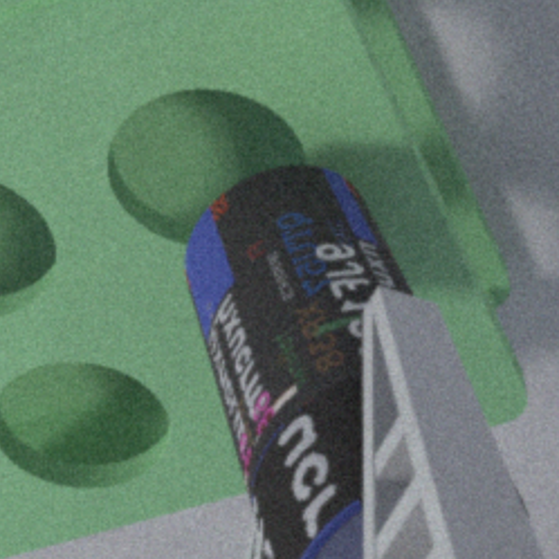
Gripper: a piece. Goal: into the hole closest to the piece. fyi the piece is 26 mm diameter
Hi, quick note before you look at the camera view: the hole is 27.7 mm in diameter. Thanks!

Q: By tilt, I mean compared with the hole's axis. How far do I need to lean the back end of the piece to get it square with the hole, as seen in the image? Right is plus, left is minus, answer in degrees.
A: -18°

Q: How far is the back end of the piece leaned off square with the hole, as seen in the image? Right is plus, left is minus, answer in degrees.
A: 18°

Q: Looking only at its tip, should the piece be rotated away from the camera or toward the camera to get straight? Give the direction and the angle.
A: Toward the camera, 7°

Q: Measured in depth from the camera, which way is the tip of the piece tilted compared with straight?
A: Away from the camera

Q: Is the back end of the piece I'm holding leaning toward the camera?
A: Yes.

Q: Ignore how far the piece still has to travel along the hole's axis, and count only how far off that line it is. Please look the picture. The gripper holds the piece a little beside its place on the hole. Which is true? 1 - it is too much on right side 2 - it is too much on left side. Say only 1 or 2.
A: 1

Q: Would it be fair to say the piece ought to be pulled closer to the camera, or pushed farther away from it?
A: pulled

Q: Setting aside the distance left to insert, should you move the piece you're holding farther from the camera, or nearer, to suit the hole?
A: Nearer
